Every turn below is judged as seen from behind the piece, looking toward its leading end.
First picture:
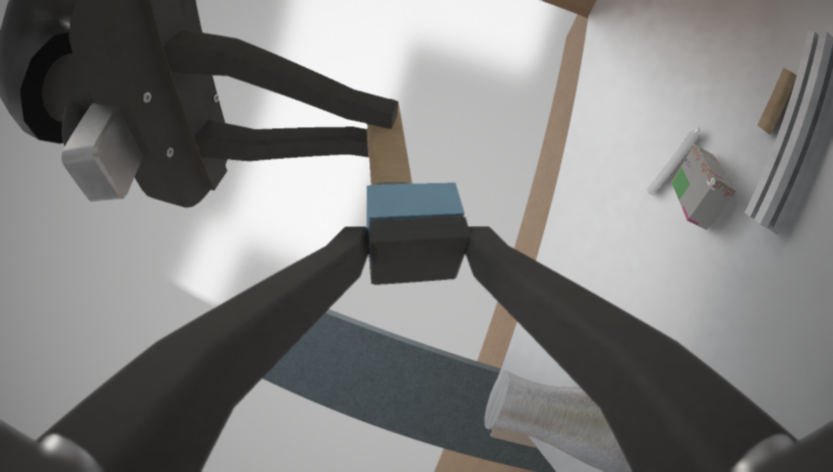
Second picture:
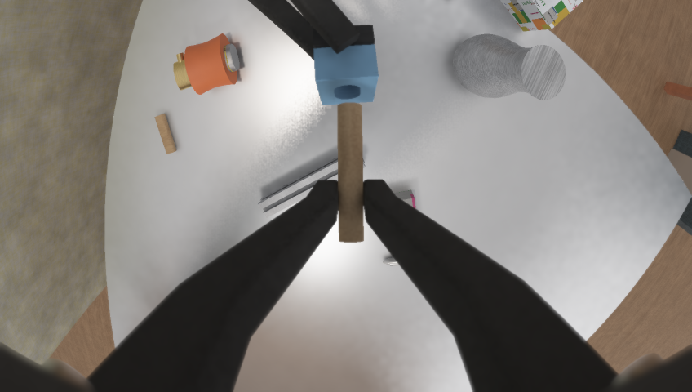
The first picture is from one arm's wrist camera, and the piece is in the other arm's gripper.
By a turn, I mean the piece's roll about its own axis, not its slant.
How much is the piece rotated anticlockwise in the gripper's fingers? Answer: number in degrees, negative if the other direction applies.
2
